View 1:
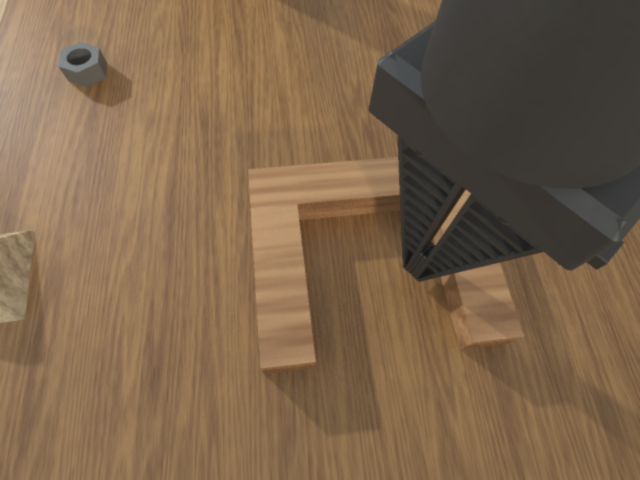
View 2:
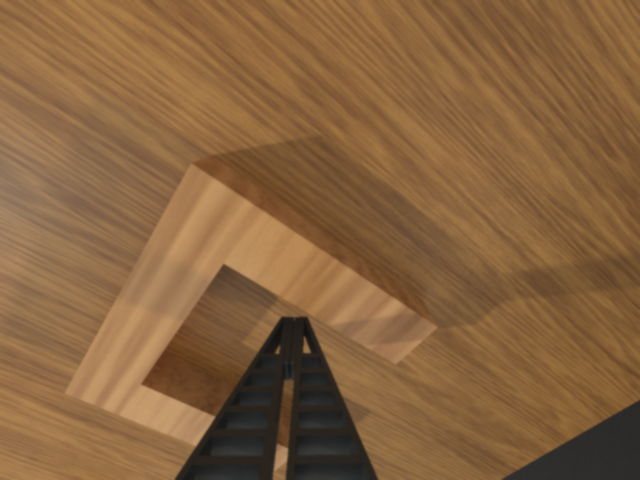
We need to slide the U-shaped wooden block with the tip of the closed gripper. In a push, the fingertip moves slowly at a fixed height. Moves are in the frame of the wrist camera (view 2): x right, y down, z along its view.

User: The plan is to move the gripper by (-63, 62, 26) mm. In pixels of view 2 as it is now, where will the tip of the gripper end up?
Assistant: (185, 422)

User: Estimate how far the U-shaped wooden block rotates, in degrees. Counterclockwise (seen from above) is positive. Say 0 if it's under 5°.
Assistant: -8
